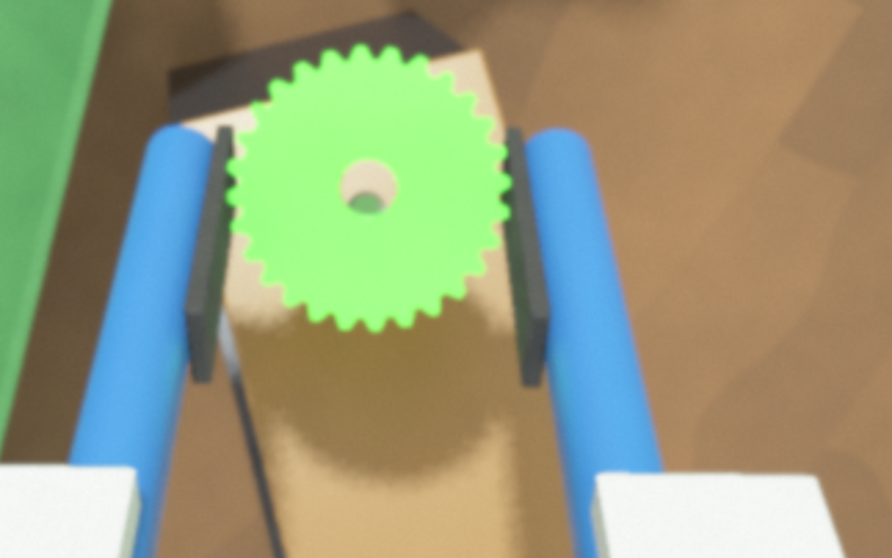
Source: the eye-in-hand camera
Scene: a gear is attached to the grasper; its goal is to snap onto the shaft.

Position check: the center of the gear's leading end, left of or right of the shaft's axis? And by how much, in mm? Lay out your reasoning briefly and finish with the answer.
Leading end at [368, 187], shaft at [366, 209]
Gap along the axis ≈ 11.8 mm
Pushed straight on, it lands at [366, 209]
Its miss has a component of 0.0 px left
Scale that way ≈ 7.18 px/mm
Offset = 0.0 / 7.18 = 0.0 mm
Answer: 0.0 mm
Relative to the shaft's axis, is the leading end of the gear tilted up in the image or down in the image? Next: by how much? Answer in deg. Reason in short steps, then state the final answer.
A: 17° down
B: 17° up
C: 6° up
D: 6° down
Leading end at [368, 187]
10 mm back along its center line: [368, 189]
If it were straight, that would be at [371, 166]
The difference has a component of 22.6 px down in the image
At about 7.89 px/mm, that's 22.6 / 7.89 = 2.9 mm
Its back end leans asin(2.9 / 10) = 17° that way, so its leading end points up in the image
Answer: B
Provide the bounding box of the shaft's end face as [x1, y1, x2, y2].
[352, 195, 380, 222]
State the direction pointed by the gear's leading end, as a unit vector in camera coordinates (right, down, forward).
[0.02, -0.05, 1.00]
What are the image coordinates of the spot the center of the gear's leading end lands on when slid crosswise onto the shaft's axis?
[368, 187]
